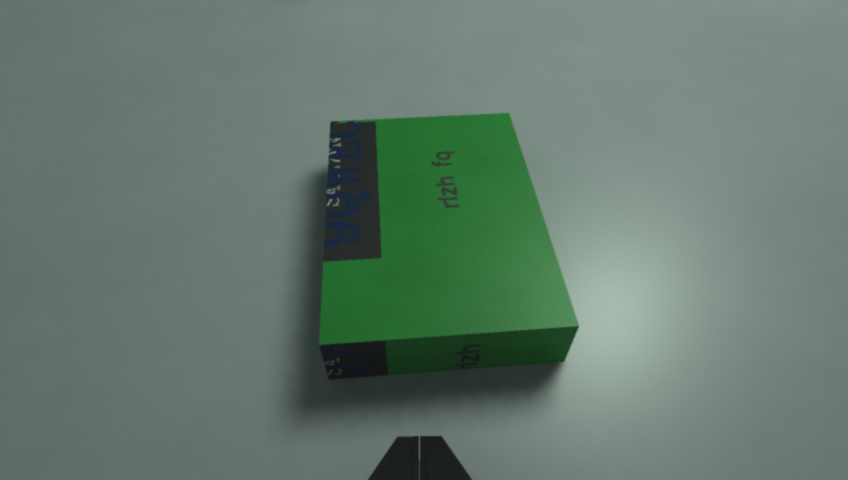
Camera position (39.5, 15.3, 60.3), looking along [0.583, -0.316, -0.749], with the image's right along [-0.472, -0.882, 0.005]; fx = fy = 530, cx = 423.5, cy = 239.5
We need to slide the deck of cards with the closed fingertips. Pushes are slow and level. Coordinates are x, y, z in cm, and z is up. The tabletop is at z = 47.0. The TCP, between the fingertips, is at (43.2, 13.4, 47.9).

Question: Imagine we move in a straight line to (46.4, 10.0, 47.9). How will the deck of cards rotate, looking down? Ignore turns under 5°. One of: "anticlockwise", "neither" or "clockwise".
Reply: anticlockwise

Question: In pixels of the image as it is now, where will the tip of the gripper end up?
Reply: (473, 302)

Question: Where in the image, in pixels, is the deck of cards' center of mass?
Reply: (432, 226)
